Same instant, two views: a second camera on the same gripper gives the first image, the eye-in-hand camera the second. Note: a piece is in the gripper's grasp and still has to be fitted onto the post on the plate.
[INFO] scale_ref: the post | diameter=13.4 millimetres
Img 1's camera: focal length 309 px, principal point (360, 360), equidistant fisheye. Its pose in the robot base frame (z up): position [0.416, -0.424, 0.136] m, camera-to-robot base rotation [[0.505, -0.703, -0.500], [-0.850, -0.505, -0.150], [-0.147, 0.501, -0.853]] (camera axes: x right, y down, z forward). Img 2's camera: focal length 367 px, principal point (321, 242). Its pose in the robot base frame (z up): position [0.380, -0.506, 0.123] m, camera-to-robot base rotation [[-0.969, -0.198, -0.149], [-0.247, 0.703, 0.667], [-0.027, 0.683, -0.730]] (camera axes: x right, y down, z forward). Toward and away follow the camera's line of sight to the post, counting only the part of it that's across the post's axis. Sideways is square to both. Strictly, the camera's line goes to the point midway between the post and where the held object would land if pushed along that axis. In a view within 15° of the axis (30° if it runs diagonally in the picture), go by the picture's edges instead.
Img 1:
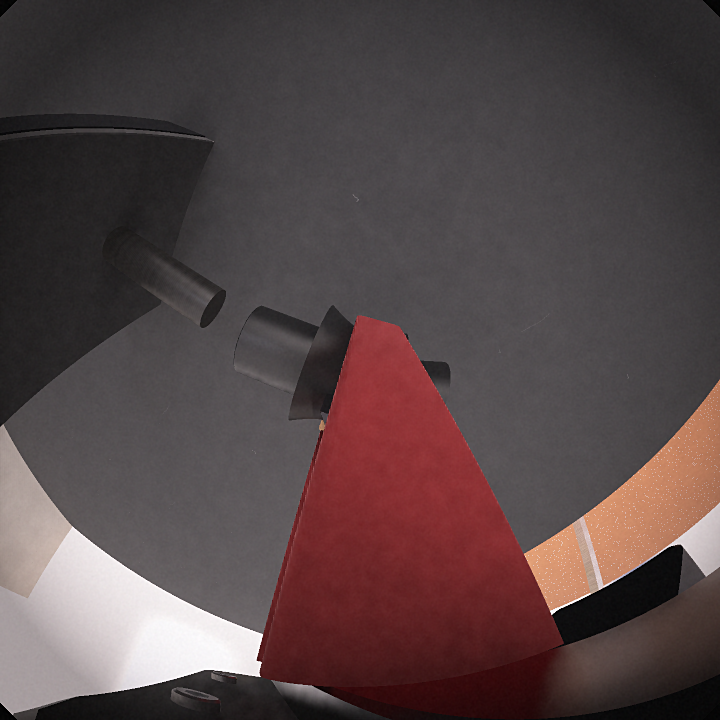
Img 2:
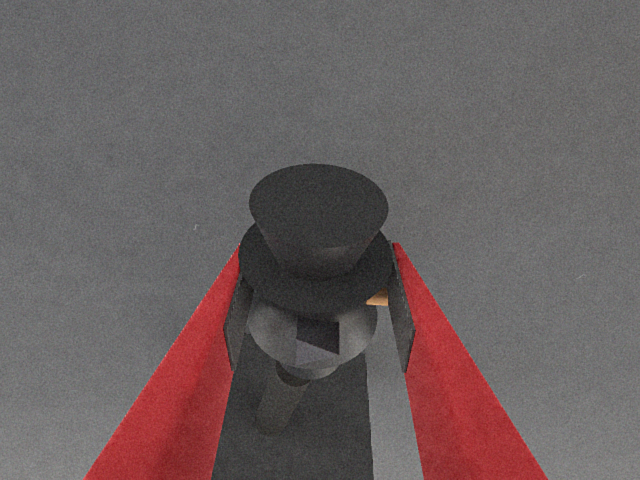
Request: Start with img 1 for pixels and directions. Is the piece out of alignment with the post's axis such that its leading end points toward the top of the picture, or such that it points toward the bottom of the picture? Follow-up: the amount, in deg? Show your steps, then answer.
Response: Leading end at (249, 338)
20 mm back along its center line: (311, 362)
If it were straight, that would be at (306, 374)
The difference has a component of 12.1 px toward the top of the picture
At about 3.4 px/mm, that's 12.1 / 3.4 = 3.6 mm
Its tail end leans asin(3.6 / 20) = 10° that way, so its leading end points toward the bottom of the picture
=> Down, 10°
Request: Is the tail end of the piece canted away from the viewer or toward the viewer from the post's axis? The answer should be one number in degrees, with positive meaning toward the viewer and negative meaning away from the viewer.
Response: 7
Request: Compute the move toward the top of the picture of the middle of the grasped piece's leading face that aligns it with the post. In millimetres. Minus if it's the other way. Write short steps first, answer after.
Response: Leading end at (249, 338), post at (213, 309)
Gap along the axis ≈ 14.8 mm
Pushed straight on, it lands at (210, 313)
Its miss has a component of 5.3 px toward the bottom of the picture
Scale that way ≈ 3.31 px/mm
Offset = 5.3 / 3.31 = 1.6 mm
=> 1.6
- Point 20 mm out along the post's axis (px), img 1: (267, 343)
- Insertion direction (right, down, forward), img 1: [-0.84, -0.52, -0.16]
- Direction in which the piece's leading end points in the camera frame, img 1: [-0.93, -0.36, -0.05]
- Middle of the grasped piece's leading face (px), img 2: (310, 347)
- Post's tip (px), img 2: (295, 367)
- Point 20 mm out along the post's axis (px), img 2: (309, 336)
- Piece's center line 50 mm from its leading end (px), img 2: (317, 225)
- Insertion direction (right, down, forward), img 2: [-0.27, 0.70, 0.66]
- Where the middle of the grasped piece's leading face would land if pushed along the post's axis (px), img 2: (299, 370)
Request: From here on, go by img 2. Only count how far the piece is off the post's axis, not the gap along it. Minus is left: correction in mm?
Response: -1.7 mm
